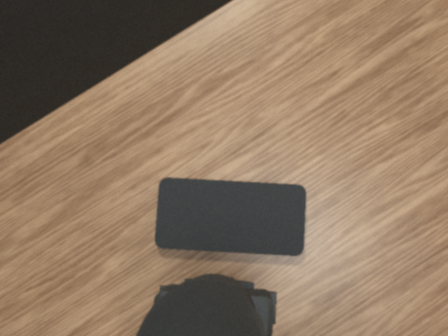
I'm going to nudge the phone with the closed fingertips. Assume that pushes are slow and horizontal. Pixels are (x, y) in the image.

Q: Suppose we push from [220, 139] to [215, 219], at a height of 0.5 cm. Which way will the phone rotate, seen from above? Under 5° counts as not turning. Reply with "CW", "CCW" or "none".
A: CCW
